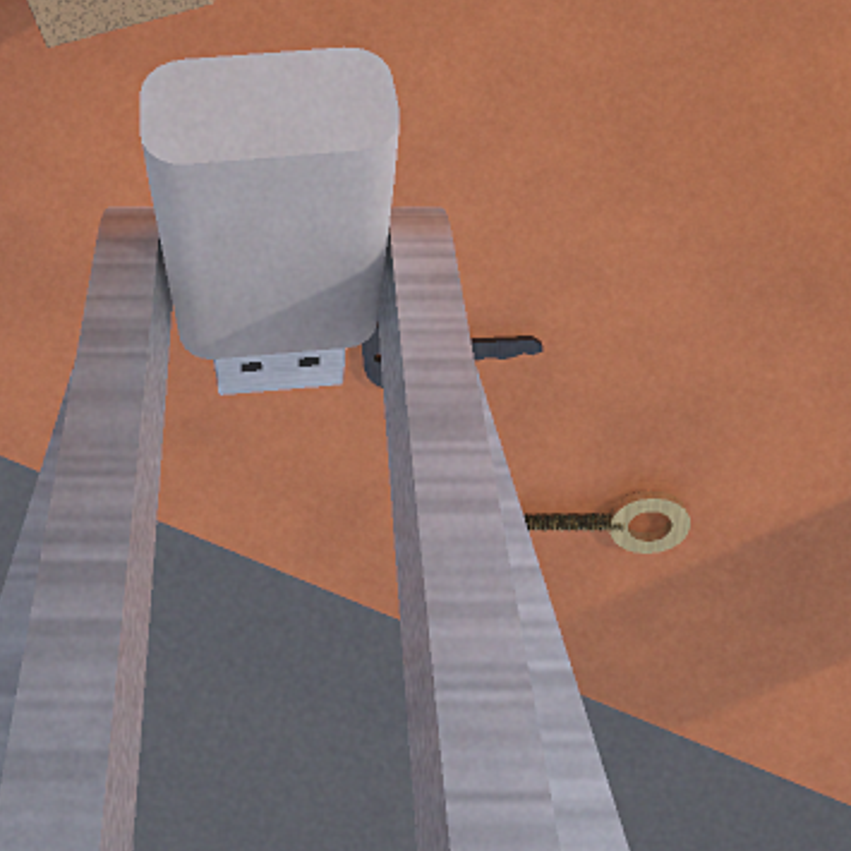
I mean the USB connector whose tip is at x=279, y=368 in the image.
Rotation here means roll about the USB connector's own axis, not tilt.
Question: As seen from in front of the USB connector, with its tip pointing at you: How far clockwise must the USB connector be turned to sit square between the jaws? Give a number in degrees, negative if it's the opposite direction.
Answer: -5
